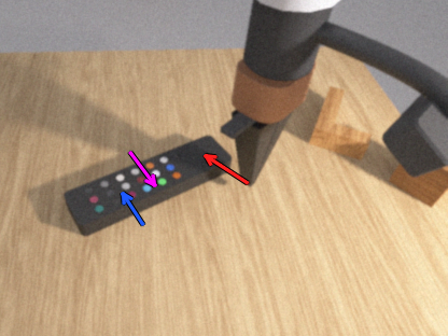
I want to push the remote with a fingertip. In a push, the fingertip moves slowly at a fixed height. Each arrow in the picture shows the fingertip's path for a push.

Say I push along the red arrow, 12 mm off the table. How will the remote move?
It slides, and turns counterclockwise by about 15° (seen from above).
